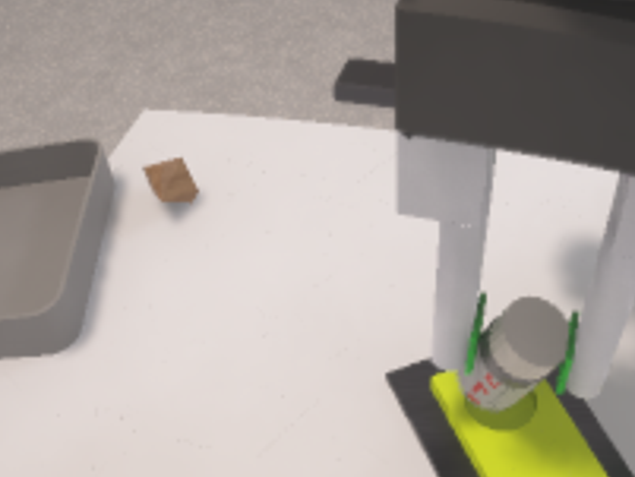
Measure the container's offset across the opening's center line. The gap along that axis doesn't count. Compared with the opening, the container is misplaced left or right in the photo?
Left

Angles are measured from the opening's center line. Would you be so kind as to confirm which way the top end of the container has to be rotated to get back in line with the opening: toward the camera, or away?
Away

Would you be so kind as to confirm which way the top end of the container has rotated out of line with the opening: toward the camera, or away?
Toward

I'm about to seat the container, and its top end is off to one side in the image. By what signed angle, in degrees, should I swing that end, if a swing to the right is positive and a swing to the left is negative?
-18°

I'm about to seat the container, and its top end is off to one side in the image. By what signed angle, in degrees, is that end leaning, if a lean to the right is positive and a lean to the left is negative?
18°
